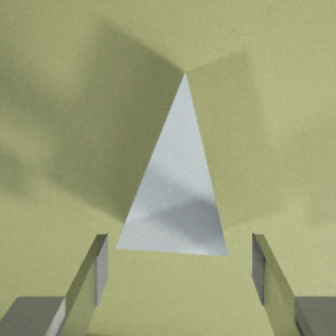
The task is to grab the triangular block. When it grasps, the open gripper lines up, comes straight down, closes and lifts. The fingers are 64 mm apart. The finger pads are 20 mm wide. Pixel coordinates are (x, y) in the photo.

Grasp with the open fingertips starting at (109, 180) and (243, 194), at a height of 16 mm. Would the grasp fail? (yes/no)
no
